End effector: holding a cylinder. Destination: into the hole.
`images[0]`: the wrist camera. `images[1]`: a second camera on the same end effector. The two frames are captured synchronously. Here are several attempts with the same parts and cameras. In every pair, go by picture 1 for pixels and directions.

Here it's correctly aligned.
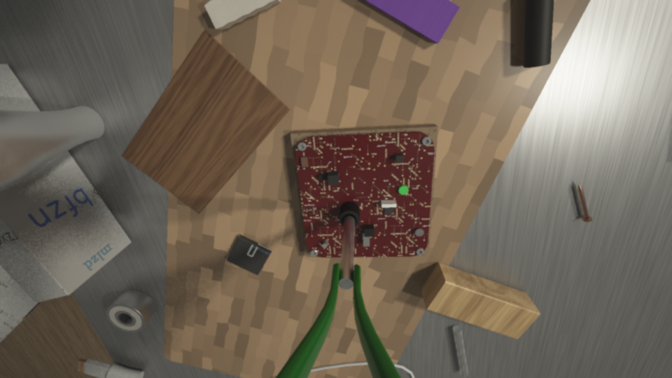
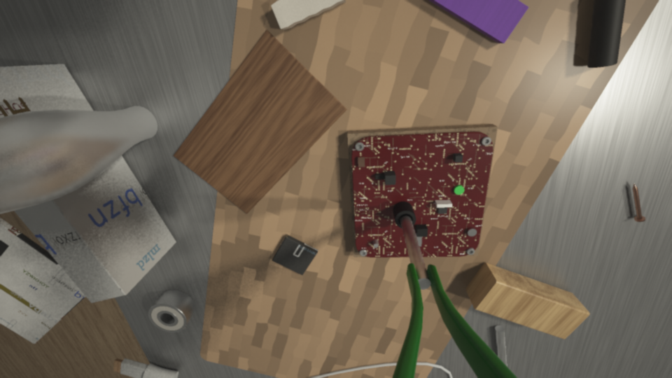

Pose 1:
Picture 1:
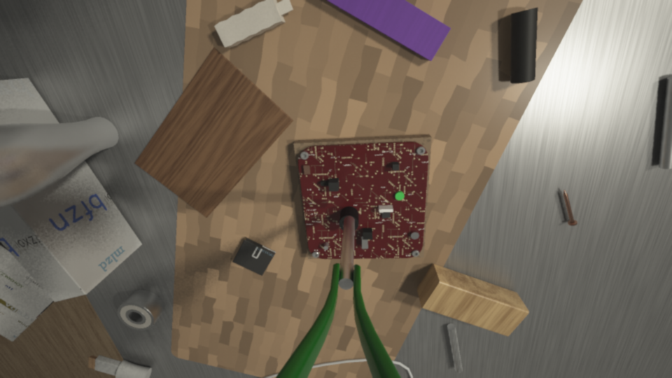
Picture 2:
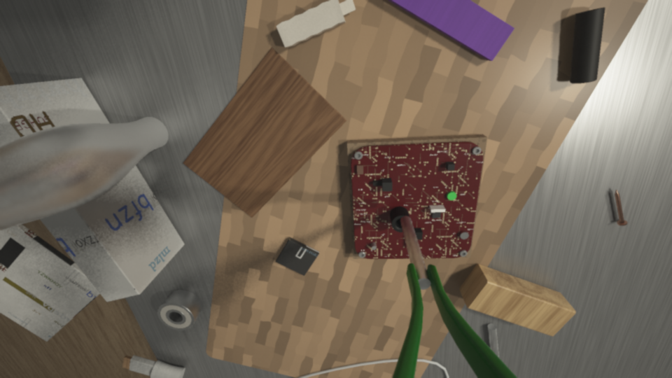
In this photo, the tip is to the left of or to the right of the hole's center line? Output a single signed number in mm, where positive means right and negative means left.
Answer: 0
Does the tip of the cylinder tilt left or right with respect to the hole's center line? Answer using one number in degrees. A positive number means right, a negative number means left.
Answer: 0
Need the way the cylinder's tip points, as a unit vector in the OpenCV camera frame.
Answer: [0.07, -0.41, 0.91]

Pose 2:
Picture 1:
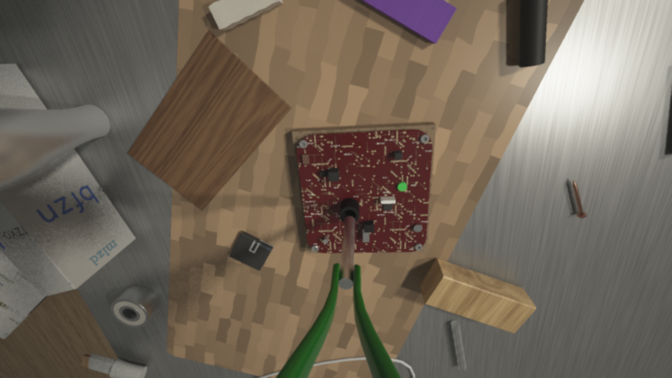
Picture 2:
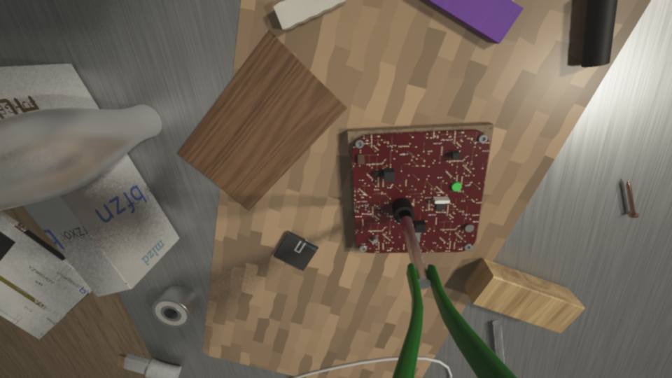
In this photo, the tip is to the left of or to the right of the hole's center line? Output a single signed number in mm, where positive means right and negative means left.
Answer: 0
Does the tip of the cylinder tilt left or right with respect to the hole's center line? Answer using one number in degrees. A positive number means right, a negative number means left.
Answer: 0
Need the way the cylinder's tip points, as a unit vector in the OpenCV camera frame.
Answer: [0.07, -0.41, 0.91]

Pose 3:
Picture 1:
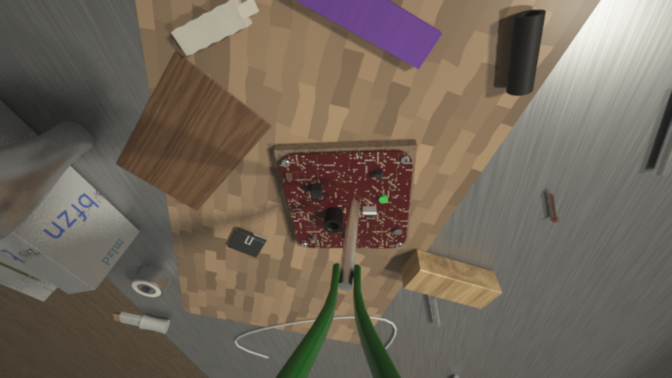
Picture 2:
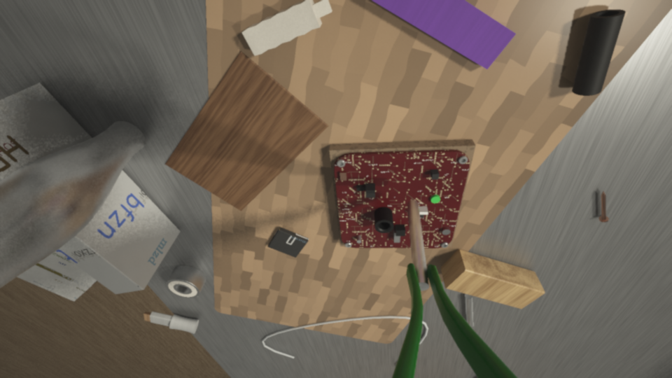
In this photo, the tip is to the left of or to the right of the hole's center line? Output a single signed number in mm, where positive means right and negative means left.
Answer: 13
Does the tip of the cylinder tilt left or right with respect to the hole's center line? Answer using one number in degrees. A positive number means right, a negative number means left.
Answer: 3
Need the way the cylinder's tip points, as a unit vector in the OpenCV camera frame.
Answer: [0.12, -0.63, 0.76]

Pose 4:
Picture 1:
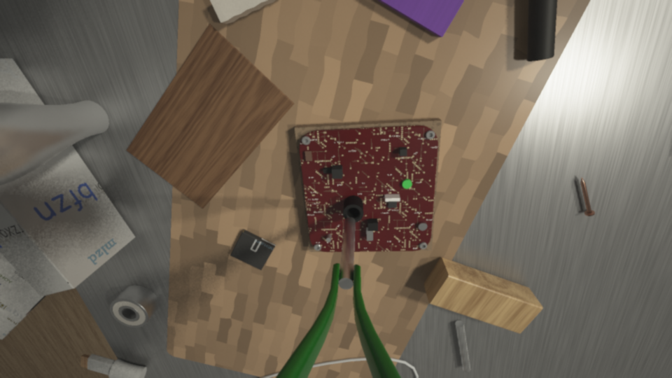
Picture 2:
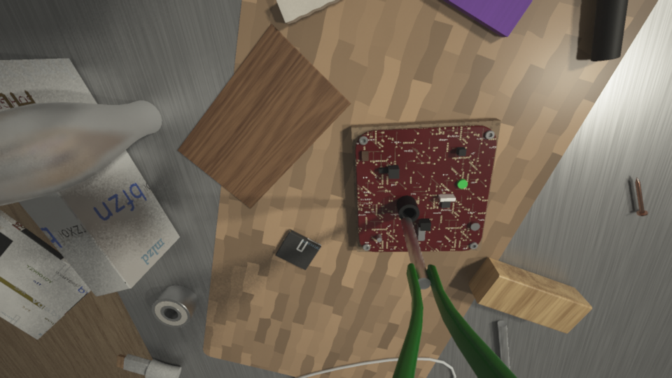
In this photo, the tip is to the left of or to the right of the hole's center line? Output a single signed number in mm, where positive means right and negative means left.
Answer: -2
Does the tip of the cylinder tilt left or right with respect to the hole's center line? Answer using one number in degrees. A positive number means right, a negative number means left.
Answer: 1
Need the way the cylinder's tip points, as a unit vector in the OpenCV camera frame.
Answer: [0.08, -0.40, 0.91]

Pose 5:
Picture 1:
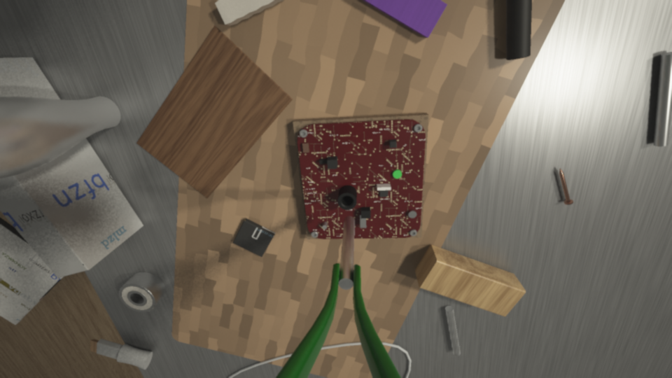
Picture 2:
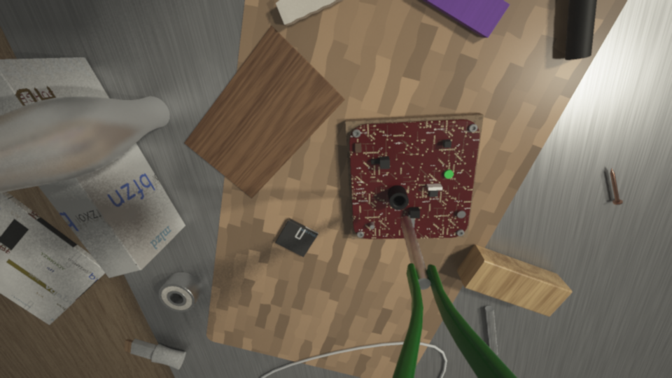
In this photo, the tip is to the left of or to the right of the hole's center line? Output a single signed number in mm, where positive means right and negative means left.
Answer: 2
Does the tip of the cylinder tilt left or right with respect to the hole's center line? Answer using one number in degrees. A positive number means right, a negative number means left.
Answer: 0
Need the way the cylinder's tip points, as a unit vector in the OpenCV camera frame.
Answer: [0.07, -0.41, 0.91]
